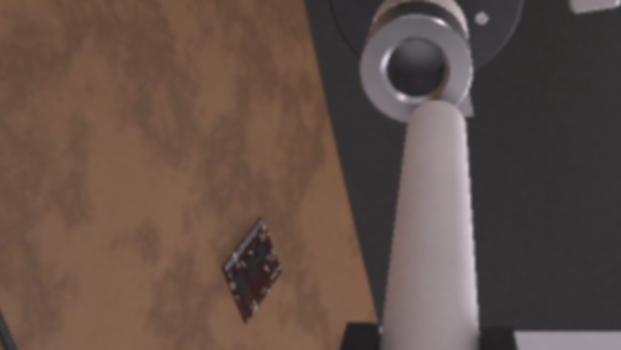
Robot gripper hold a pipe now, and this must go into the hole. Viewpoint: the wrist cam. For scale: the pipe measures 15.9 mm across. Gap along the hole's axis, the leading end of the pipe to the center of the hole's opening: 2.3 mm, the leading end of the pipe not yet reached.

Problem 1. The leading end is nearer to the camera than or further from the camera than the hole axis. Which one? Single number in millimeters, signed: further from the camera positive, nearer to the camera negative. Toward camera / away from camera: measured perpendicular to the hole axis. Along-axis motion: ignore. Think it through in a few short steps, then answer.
Leading end at (436, 127), hole at (415, 70)
Gap along the axis ≈ 2.3 mm
Pushed straight in, it lands at (436, 124)
Its miss has a component of 52.8 px further from the camera
Scale that way ≈ 3.45 px/mm
Offset = 52.8 / 3.45 = 15.3 mm
Final answer: 15.3

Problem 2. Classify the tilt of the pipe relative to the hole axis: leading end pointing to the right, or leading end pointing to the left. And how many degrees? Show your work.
Leading end at (436, 127)
50 mm back along its center line: (434, 206)
If it were straight, that would be at (435, 206)
The difference has a component of 1.1 px to the left
At about 4.58 px/mm, that's 1.1 / 4.58 = 0.2 mm
Its back end leans asin(0.2 / 50) = 0° that way
Final answer: 0 degrees

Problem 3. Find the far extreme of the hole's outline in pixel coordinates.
(414, 98)

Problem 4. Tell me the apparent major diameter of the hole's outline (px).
59

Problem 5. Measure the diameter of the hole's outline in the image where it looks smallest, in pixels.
57

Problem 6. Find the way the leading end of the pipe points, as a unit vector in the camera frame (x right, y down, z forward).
[0.03, -0.26, 0.96]
